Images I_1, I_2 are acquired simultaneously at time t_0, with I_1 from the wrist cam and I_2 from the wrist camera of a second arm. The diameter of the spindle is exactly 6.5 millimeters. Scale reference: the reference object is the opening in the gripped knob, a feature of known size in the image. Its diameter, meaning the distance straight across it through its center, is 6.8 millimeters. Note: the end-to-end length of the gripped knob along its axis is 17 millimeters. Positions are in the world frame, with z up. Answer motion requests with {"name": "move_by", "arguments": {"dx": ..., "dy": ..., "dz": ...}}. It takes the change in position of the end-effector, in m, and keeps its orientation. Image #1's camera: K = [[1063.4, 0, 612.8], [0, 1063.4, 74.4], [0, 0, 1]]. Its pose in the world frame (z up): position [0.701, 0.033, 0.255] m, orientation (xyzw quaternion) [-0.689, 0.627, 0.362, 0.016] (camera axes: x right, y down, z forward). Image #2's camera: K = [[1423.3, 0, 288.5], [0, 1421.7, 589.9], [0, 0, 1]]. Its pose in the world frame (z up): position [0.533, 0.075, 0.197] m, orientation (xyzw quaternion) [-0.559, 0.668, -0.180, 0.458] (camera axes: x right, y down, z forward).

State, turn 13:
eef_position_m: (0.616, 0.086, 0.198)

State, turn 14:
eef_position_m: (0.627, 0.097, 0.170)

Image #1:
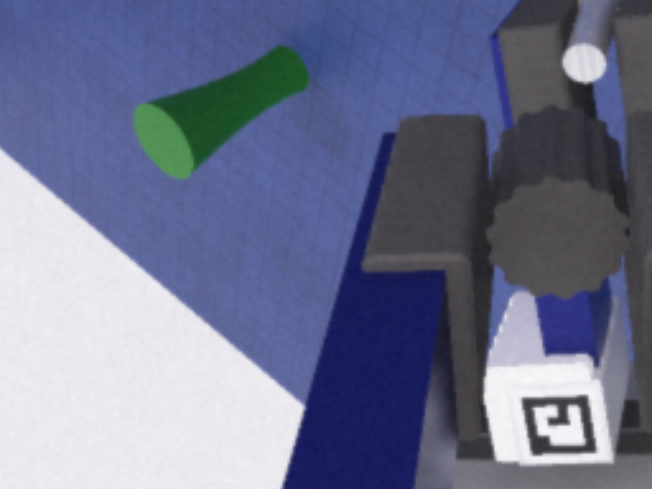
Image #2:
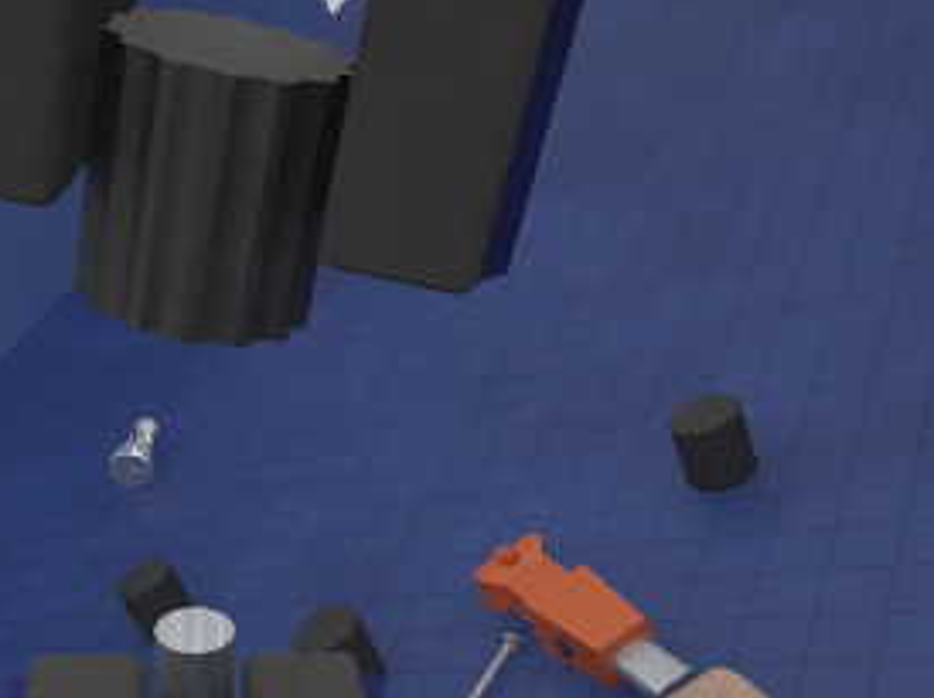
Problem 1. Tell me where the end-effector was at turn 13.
(0.616, 0.086, 0.198)
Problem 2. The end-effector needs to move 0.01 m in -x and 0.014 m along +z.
{"name": "move_by", "arguments": {"dx": -0.010, "dy": 0.000, "dz": 0.014}}
